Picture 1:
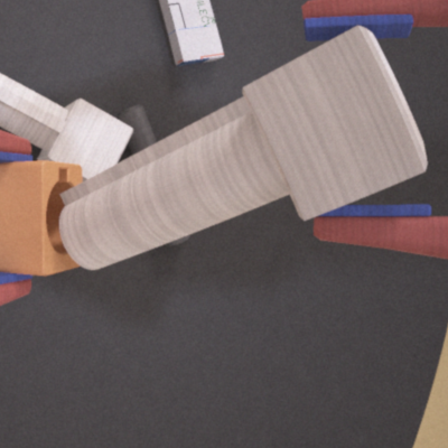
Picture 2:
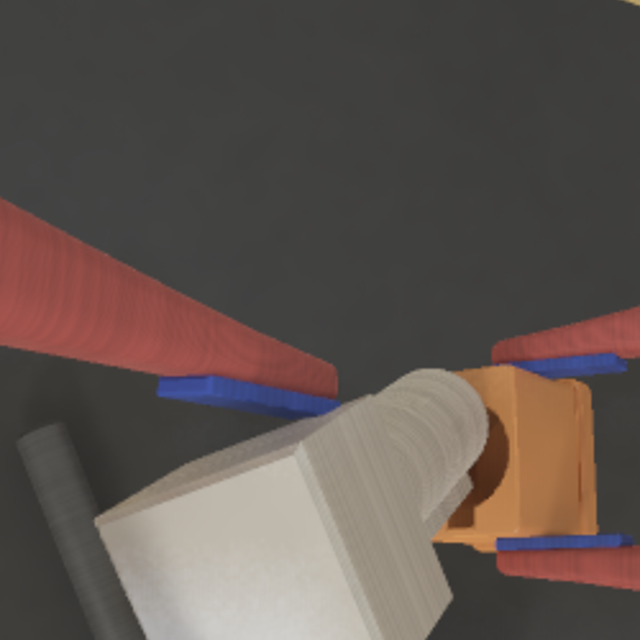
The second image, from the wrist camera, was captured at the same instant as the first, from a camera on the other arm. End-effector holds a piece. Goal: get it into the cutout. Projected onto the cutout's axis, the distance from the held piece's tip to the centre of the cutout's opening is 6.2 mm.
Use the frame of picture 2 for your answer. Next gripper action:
Swing the piece's rear end 16° up in the image and 21° farther from the camera, pivoting on its tip. Roll it 12° clockwise, as seen from its rear end. Shift the piece 5 mm down in the image and 3 mm closer to the camera. Then push it straight in.
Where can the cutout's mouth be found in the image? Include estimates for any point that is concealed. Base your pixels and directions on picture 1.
[64, 216]
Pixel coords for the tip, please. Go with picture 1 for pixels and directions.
[85, 234]
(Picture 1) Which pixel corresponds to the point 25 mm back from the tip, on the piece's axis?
[151, 205]
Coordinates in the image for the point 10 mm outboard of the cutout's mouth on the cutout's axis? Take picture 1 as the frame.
[95, 217]
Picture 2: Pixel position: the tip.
[433, 423]
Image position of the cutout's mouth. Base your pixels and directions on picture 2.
[458, 453]
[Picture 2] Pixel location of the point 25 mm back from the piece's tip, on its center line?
[397, 455]
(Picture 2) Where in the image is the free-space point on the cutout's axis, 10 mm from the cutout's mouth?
[431, 448]
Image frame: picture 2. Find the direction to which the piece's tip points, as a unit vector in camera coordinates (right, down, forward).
[0.30, -0.31, 0.90]
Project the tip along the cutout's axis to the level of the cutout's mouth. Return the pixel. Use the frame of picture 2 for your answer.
[450, 427]
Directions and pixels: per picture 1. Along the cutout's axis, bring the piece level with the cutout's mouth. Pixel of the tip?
[67, 234]
